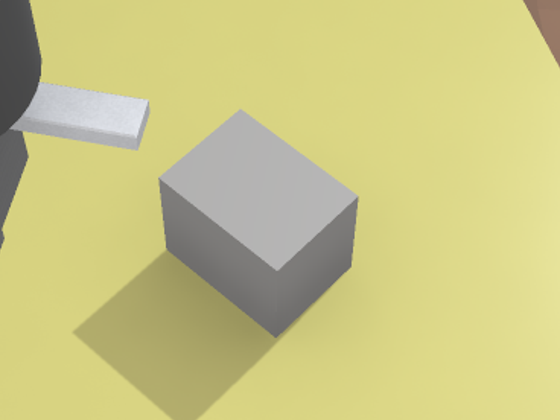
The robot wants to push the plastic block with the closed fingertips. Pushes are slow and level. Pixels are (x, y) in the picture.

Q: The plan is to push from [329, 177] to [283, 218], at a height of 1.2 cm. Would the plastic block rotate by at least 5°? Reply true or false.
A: false
